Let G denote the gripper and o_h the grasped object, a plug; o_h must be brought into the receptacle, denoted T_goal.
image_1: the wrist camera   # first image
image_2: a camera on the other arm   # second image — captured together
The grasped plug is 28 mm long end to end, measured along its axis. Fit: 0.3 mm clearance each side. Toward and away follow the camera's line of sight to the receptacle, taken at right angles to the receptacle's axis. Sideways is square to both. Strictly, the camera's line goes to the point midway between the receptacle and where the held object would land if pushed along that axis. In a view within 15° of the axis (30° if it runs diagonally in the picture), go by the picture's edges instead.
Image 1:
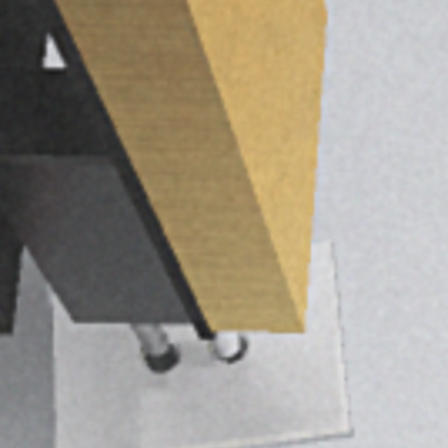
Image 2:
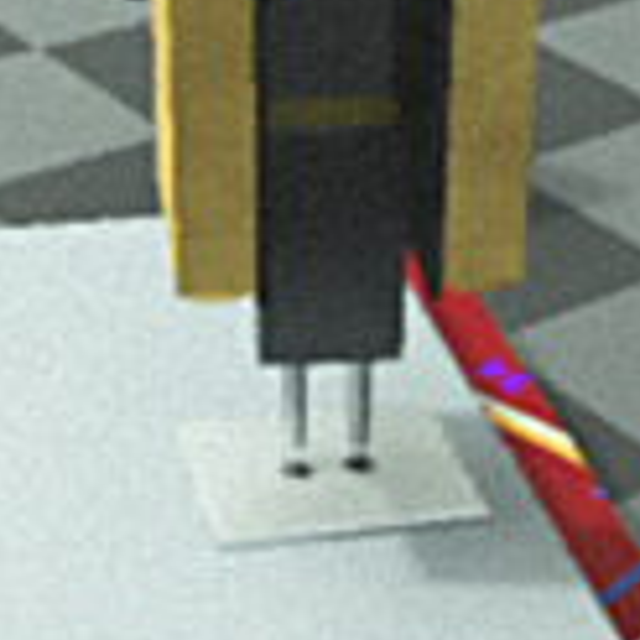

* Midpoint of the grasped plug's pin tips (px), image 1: [191, 343]
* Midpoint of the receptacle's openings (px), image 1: [194, 350]
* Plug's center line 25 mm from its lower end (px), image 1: [88, 140]
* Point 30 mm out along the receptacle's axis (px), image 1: [49, 64]
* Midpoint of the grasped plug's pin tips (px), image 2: [325, 442]
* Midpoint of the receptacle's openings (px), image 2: [328, 465]
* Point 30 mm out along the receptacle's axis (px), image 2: [355, 119]
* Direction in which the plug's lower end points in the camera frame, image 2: [0.00, 0.85, 0.52]
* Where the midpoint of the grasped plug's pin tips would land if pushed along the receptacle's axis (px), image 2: [324, 461]
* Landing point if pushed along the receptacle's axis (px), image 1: [197, 356]
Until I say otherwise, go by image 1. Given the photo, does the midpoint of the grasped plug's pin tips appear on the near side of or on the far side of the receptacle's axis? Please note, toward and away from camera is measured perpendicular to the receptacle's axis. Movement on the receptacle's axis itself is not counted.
Near side
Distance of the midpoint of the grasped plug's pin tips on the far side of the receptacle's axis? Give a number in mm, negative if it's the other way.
-0.6
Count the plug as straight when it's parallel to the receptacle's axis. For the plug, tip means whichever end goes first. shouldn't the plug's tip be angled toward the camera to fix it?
yes
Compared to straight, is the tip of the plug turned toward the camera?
No
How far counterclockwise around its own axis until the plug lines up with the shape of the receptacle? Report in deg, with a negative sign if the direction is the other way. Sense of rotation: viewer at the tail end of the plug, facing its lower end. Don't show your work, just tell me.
9
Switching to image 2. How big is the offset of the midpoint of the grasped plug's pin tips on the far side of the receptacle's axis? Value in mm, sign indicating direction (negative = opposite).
0.5
